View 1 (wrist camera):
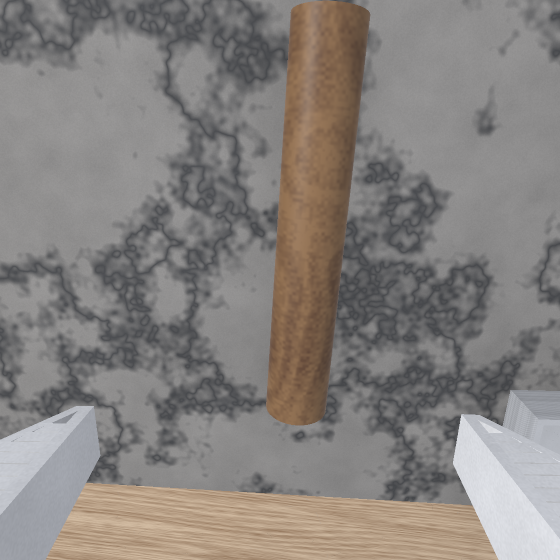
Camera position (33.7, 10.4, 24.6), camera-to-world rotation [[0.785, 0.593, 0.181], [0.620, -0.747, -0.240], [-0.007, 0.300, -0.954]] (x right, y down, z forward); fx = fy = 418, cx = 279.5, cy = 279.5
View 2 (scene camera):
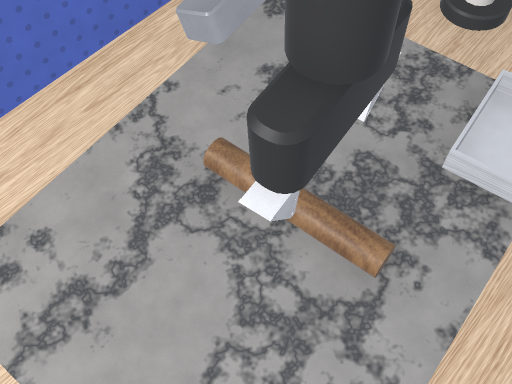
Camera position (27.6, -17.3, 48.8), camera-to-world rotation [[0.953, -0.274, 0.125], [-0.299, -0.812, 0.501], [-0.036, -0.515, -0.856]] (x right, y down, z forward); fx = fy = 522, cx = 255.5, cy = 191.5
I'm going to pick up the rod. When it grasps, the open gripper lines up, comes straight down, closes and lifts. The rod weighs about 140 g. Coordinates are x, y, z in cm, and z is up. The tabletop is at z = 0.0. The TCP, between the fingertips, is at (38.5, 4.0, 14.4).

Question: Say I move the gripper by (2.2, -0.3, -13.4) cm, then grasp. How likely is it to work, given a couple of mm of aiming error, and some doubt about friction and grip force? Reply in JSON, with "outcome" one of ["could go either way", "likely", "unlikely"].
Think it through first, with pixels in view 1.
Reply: Open fingertips: (219, 311) and (392, 315)
Their height above the table: 1.0 cm
Way in: clear.
The fingers overlap it by 2.8 cm from their tips.
Width at the pads: 3.7 cm
Once gripped, the pads press on it head-on.
Weight: about 140 g
Center of mass: (310, 238), 4.8 cm horizontally from the middle of where it's gripped
The pads can hold that.
Answer: {"outcome": "likely"}

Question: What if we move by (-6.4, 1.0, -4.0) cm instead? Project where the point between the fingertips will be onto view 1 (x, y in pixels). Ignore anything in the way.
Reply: (152, 245)

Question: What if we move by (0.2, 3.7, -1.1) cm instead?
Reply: (360, 331)

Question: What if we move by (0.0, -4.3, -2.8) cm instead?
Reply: (208, 462)

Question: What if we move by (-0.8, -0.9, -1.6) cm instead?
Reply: (243, 409)
